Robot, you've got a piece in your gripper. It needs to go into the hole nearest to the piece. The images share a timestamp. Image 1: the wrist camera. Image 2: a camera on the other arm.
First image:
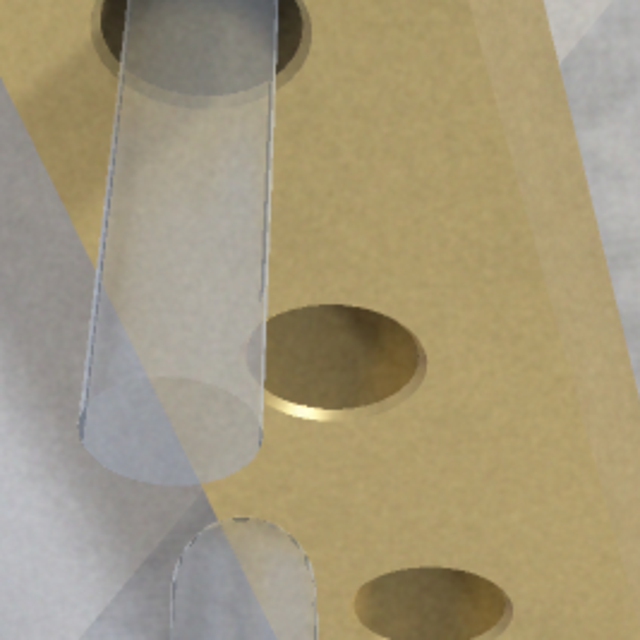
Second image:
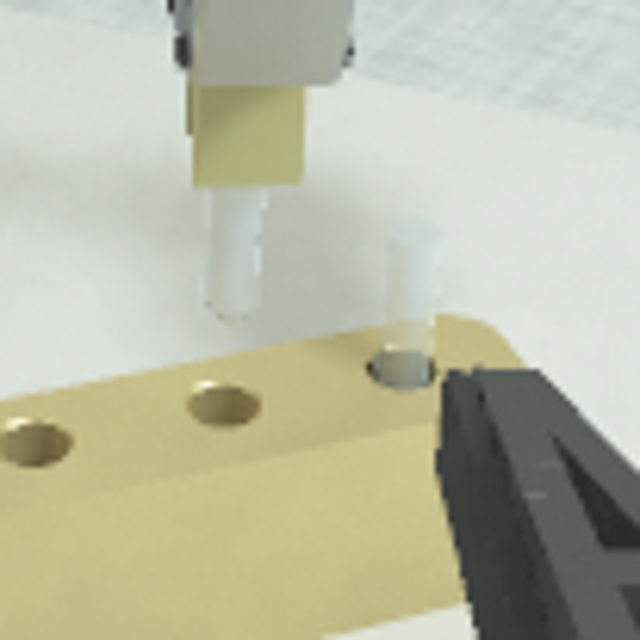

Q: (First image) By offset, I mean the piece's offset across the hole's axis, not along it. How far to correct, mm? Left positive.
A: -5.2 mm
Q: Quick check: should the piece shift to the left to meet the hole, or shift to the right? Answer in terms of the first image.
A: It should shift to the right.
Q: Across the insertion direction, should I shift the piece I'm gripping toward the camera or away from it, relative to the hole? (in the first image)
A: I should shift it away from the camera.
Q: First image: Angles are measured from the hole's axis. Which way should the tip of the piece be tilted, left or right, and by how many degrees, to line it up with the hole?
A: Right, 2 degrees
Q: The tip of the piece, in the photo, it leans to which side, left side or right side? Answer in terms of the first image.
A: left
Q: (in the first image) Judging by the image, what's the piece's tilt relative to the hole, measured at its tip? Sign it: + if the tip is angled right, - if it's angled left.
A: -2°
